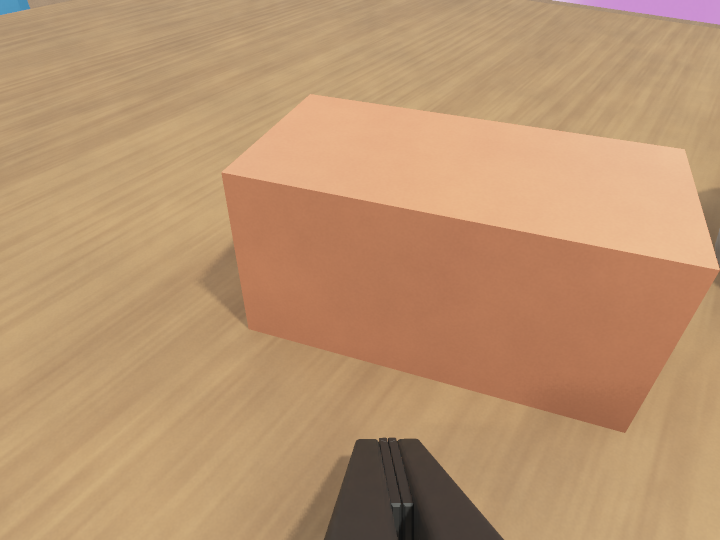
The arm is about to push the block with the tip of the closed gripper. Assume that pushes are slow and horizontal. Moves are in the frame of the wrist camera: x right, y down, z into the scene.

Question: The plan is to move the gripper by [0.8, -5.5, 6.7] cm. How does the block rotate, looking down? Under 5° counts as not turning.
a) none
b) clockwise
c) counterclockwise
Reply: b

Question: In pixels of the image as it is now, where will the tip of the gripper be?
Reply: [398, 253]

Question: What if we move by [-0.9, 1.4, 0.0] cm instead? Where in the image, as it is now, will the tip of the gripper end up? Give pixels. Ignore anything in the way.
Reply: [353, 507]
